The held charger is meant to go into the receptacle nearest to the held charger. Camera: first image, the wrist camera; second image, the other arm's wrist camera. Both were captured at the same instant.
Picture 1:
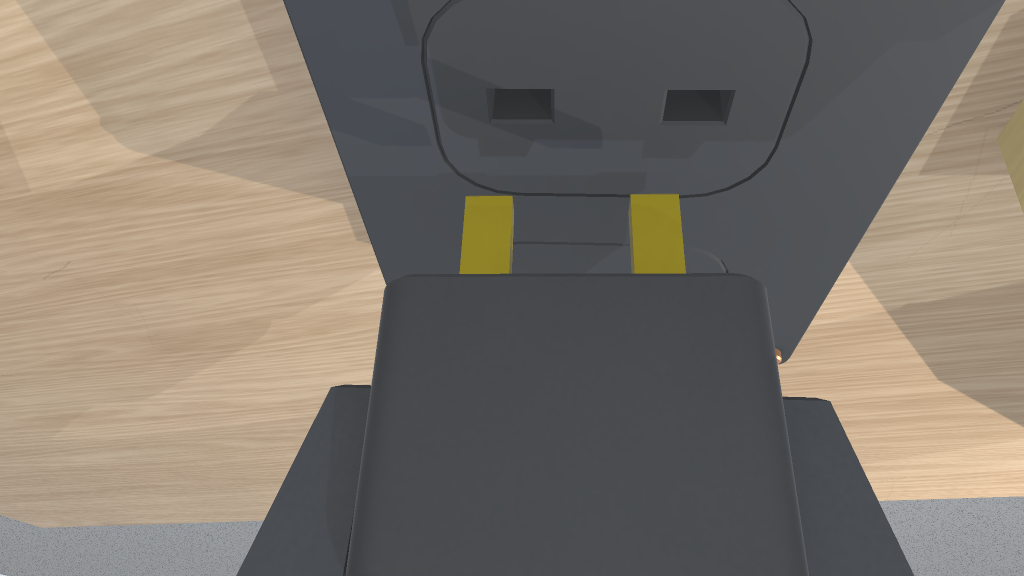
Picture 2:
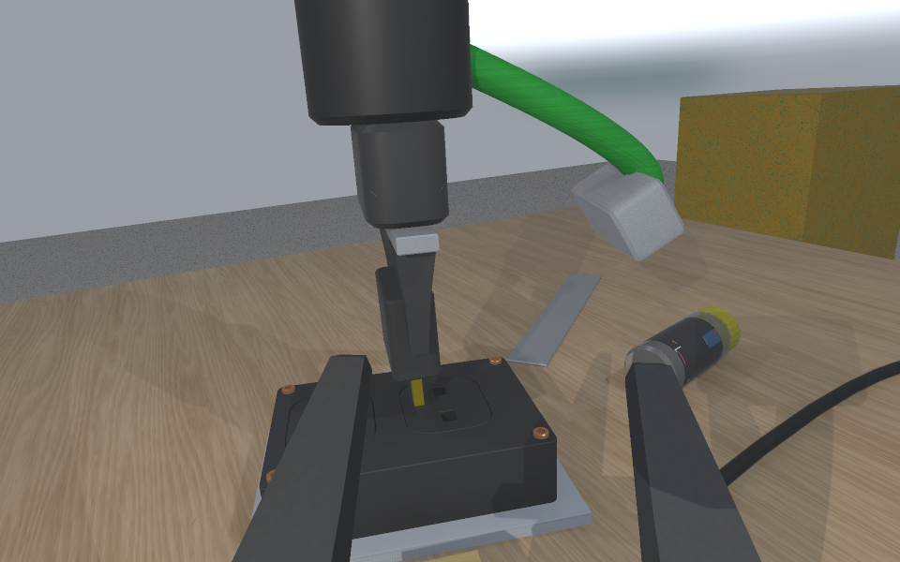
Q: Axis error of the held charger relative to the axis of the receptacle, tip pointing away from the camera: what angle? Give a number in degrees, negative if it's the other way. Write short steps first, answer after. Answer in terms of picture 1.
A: If it were straight, the held charger would be seen about 52° from end-on
It's seen about 54° from end-on
Its rear end leans 54 - 52 = 2° away from the camera, so its tip points towards the camera
Answer: -2

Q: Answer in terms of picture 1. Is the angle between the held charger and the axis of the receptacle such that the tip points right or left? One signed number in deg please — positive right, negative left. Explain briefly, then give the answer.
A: Tip at [571, 201]
30 mm back along its center line: [571, 410]
If it were straight, that would be at [566, 408]
The difference has a component of 5.2 px right
At about 8.64 px/mm, that's 5.2 / 8.64 = 0.6 mm
Its rear end leans asin(0.6 / 30) = 1° that way, so its tip points left
Answer: -1

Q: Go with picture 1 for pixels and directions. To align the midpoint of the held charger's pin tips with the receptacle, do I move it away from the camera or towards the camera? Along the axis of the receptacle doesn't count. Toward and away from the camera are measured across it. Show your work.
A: Picture 1: tip at [571, 201], receptacle at [607, 107]
Picture 2: tip at [414, 389], receptacle at [443, 402]
Let g be the gap along the axis, d the offset away from picture 1's camera, and s the offset to the right in picture 1
s ≈ -4.7 mm
In picture 1 it looks 12.2 mm out along the axis: 0.72 g + 0.7 d + 0.02 s = 12.2
In picture 2 it looks -12.3 mm across the axis (right is positive): -0.98 d + 0.18 s = -12.3
Solving: g = 5.7 mm, d = 11.7 mm
Answer: Towards

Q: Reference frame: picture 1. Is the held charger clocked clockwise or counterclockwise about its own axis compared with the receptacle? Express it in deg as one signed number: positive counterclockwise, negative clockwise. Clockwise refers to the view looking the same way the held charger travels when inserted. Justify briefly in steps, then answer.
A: Across its tip, its midline runs from [467, 202] to [676, 200]
Matched to the receptacle, that would run from [467, 201] to [676, 201]
So it's rolled about 1° counterclockwise
Answer: 1
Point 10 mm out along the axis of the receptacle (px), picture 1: [608, 169]
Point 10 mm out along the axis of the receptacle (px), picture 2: [442, 382]
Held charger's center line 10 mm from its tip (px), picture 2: [412, 369]
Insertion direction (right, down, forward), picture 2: [0.06, 0.95, 0.31]
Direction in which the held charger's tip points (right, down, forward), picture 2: [0.08, 0.94, 0.33]
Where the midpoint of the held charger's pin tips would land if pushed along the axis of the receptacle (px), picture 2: [415, 401]
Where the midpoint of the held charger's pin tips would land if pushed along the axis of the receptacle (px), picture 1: [571, 167]

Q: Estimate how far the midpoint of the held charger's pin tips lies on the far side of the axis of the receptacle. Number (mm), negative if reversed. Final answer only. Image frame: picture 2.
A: 2.9

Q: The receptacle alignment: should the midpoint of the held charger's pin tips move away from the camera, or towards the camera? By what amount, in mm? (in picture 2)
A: Towards, 2.9 mm

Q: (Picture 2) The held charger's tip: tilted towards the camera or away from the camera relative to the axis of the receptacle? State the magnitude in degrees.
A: Away, 1 degree

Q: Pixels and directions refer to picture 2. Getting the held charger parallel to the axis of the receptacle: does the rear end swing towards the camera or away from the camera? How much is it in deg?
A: Away, 1 degree
